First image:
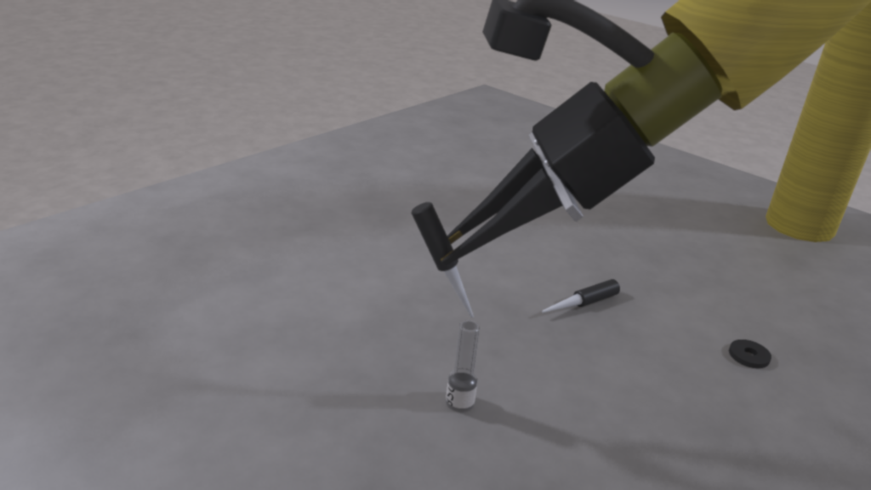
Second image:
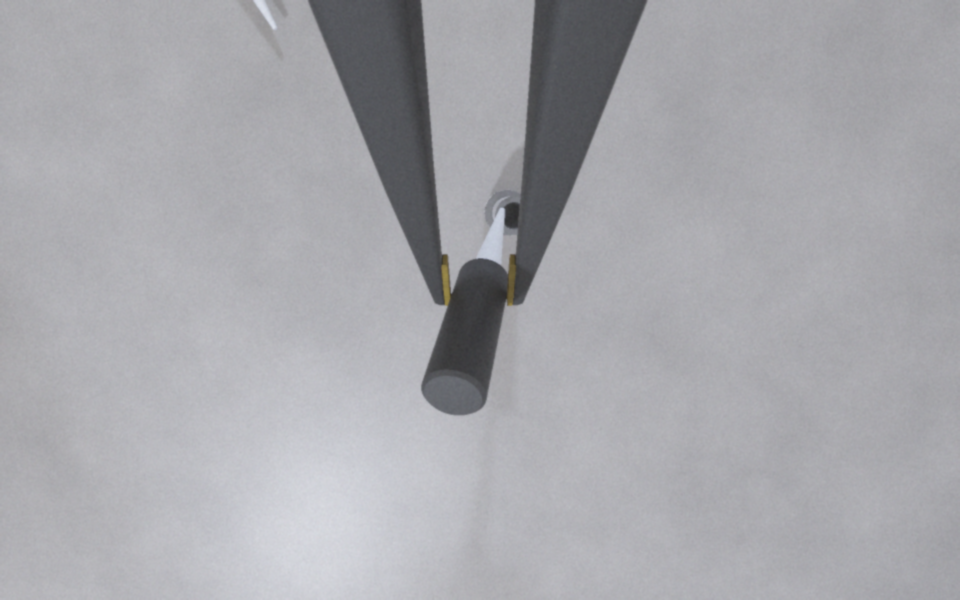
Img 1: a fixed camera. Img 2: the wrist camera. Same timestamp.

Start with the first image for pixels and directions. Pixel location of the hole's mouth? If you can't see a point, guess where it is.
(469, 325)

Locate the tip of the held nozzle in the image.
(472, 316)

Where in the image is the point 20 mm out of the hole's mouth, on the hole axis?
(472, 302)

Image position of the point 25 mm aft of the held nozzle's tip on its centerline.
(458, 288)

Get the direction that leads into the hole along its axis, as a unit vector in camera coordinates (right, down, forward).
[-0.08, 0.86, 0.50]

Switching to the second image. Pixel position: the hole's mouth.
(514, 215)

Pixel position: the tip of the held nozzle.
(502, 210)

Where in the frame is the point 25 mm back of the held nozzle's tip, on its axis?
(492, 245)

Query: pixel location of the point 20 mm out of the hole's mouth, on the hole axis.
(518, 217)

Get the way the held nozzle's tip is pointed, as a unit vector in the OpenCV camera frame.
[0.16, -0.62, 0.77]

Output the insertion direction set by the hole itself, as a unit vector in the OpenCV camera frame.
[0.00, -0.19, 0.98]

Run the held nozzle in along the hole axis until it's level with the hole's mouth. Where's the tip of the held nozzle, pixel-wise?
(501, 209)

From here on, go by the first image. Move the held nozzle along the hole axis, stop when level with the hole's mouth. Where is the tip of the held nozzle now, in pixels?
(471, 321)

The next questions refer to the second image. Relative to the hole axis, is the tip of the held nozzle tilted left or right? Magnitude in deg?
9° right

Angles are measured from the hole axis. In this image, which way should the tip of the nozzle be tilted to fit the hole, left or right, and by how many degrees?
Left, 9 degrees

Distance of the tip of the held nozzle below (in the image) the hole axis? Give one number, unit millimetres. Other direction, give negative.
-2

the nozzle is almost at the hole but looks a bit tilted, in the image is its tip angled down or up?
its tip is angled up.

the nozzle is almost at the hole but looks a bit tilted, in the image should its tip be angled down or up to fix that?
its tip should be angled down.
